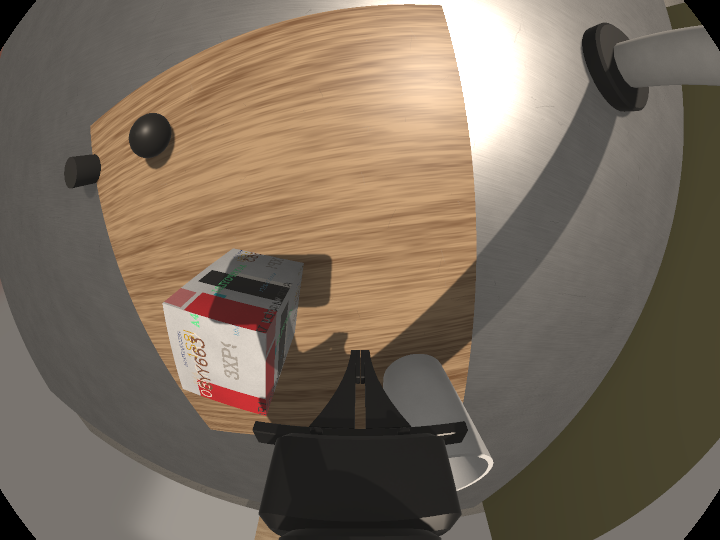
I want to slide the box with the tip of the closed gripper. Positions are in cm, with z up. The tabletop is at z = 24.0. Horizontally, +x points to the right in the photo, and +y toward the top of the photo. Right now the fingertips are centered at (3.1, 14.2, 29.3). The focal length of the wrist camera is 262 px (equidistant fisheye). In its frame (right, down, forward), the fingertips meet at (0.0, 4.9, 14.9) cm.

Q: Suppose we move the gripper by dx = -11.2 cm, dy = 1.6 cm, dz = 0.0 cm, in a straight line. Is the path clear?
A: No

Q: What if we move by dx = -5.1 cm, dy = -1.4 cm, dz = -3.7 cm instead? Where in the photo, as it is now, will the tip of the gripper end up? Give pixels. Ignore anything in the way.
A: (292, 333)

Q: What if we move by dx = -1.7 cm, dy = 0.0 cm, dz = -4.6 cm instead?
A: (336, 312)

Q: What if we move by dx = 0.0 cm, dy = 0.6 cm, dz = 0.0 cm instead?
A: (360, 344)

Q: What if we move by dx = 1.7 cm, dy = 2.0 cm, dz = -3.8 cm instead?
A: (385, 294)
